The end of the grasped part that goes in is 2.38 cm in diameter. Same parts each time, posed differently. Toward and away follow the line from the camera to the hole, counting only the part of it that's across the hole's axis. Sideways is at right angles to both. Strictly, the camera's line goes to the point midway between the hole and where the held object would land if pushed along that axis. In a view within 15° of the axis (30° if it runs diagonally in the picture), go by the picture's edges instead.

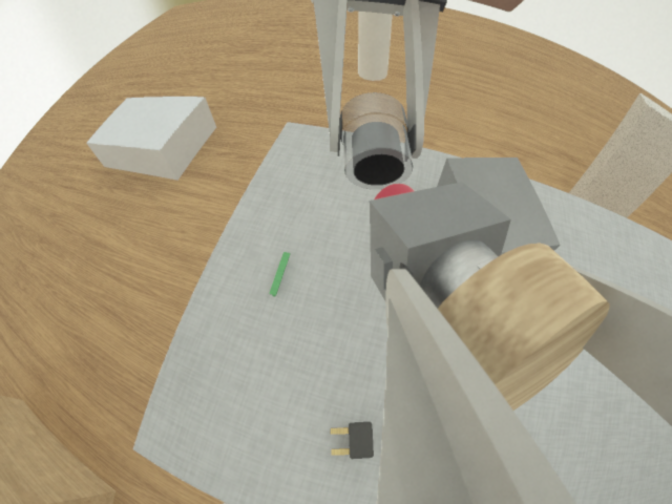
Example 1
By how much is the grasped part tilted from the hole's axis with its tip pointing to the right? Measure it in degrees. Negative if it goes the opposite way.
-22
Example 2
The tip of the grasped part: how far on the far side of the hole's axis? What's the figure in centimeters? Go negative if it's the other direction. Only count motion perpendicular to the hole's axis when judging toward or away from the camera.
0.19
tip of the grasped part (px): (393, 205)

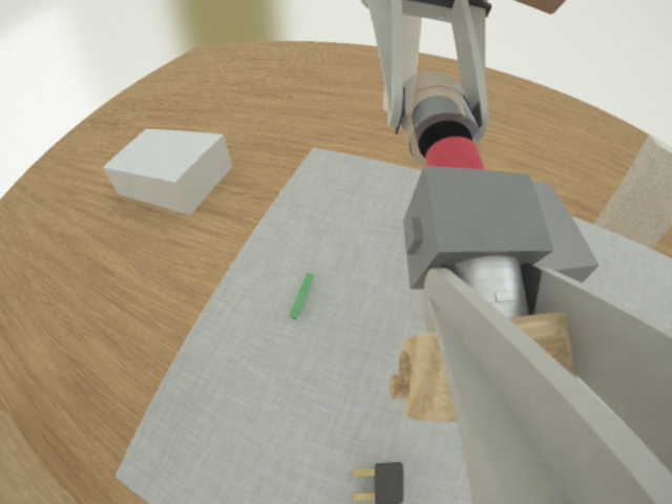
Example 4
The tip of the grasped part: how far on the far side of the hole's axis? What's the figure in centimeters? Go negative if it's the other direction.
-0.25
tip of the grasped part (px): (451, 154)

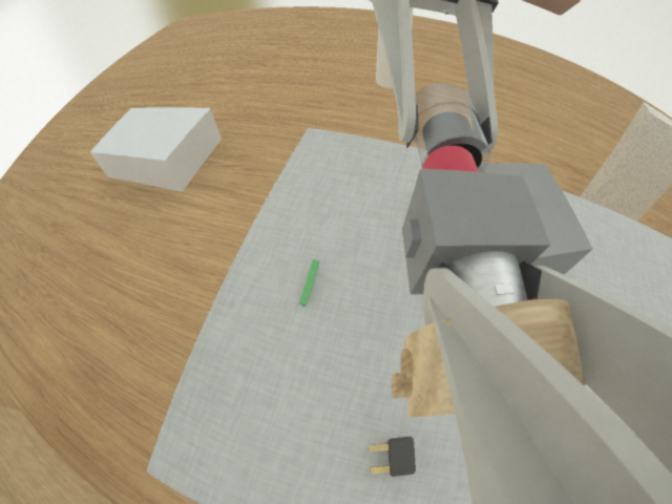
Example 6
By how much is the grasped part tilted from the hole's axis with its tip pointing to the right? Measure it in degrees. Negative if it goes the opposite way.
-2
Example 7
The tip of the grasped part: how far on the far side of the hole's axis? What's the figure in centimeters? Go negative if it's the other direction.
-0.85
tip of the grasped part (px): (447, 164)
